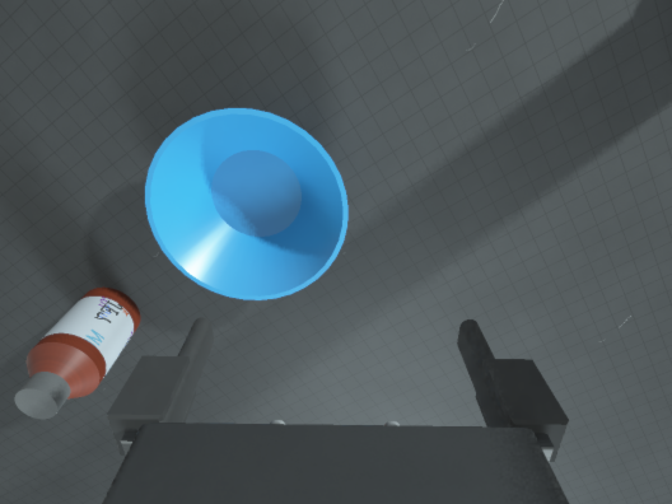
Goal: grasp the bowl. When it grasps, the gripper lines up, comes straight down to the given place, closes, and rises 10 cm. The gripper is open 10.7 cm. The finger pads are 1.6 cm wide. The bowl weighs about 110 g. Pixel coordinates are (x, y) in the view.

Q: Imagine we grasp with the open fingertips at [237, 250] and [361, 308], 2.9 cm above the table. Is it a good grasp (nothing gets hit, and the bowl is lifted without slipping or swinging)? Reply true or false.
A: false
